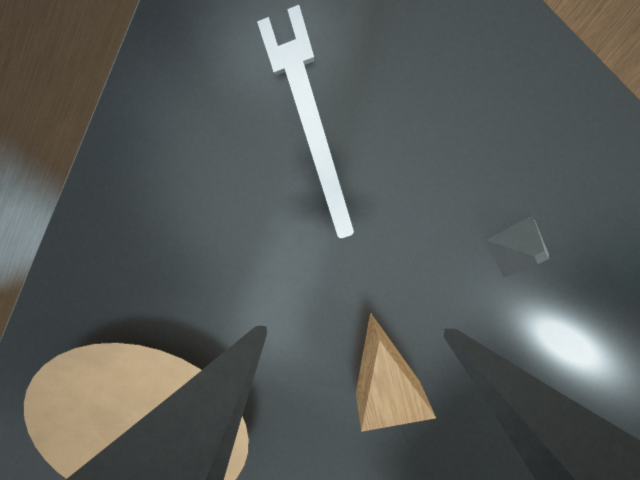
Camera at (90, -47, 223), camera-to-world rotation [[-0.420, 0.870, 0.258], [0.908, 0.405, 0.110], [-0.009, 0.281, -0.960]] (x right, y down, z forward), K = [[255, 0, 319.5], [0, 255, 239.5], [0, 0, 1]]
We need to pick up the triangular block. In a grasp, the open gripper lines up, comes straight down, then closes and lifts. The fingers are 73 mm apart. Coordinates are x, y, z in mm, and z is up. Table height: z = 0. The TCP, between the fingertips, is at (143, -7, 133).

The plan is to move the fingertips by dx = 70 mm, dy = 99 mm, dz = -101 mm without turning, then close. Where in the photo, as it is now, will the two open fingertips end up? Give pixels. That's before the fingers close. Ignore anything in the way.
(363, 361) and (443, 362)

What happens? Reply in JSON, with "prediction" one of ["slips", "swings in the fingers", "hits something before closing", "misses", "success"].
{"prediction": "success"}

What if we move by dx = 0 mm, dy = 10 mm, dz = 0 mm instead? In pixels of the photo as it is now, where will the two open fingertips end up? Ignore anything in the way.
(289, 338) and (464, 340)

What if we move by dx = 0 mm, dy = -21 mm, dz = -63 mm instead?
(256, 256) and (370, 258)
